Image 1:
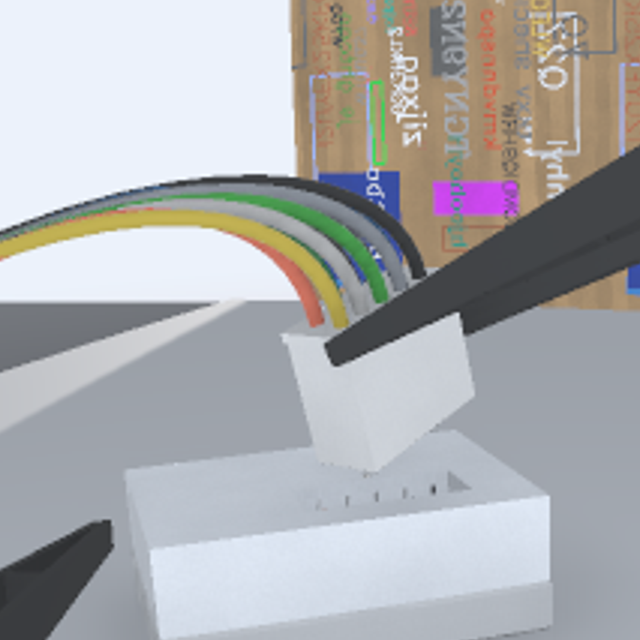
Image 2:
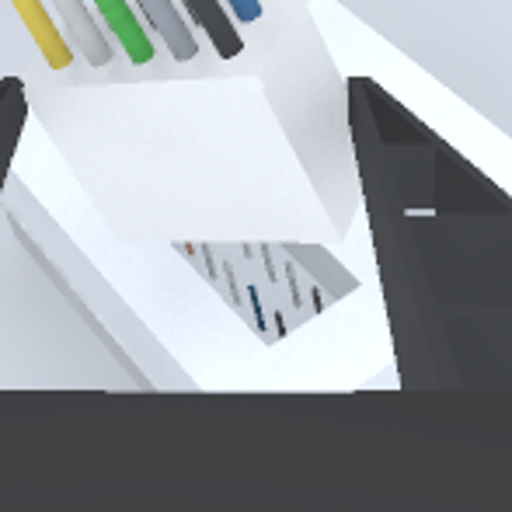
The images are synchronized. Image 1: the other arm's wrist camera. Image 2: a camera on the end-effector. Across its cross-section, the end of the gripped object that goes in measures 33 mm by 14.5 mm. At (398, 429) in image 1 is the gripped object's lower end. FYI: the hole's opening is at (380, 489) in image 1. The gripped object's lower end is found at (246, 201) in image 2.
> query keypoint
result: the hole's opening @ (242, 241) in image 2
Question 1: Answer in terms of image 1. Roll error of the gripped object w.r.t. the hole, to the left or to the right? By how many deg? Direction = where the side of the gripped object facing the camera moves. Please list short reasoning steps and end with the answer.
Across its lower end, its midline runs from (370, 424) to (428, 433)
Matched to the hole, that would run from (388, 416) to (410, 442)
So it's rolled about 34° to the right
So: Right, 34°

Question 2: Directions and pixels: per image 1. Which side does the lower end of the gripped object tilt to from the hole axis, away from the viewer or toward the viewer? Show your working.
If it were straight, the gripped object would be seen about 76° from end-on
It's seen about 65° from end-on
Its upper end leans 76 - 65 = 11° toward the viewer, so its lower end points away from the viewer
So: Away

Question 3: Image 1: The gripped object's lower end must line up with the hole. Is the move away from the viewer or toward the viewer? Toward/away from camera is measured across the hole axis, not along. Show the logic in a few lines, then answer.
Image 1: lower end at (398, 429), hole at (380, 489)
Image 2: lower end at (246, 201), hole at (242, 241)
Let g be the gap along the axis, d the offset away from image 1's camera, and s the offset to the right in image 1
s ≈ 4.2 mm
In image 1 it looks 11.7 mm out along the axis: 0.96 g + 0.29 d = 11.7
In image 2 it looks 1.8 mm across the axis (right is positive): 0.99 d + 0.13 s = 1.8
Solving: g = 11.8 mm, d = 1.3 mm
So: Toward

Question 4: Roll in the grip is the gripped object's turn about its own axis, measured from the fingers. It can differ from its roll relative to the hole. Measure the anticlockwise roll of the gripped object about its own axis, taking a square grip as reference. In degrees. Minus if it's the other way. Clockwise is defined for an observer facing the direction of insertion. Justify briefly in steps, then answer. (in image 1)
Across its lower end, its midline runs from (370, 424) to (428, 433)
Square in the fingers, that would run from (364, 431) to (434, 426)
So it's rolled about 23° clockwise
So: -23

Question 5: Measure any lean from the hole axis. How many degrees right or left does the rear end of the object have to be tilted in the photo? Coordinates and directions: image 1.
9° right.

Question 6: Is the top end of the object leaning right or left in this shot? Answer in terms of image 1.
Left.

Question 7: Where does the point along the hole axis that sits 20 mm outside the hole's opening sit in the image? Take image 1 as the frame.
(375, 391)

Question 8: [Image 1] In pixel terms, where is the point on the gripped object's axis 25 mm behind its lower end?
(372, 312)

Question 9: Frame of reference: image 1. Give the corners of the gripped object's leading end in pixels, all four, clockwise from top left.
(318, 463), (419, 389), (475, 396), (376, 474)

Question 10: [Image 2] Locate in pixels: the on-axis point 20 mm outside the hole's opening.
(215, 139)

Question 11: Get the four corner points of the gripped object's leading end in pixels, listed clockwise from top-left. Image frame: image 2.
(161, 162), (380, 156), (343, 244), (118, 242)

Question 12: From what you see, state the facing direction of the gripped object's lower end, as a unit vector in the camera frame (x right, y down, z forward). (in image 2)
[0.40, 0.73, 0.56]

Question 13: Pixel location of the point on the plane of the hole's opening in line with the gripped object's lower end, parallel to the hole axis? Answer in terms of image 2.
(261, 260)

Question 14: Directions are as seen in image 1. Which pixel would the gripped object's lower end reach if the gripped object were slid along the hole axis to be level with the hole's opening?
(401, 486)
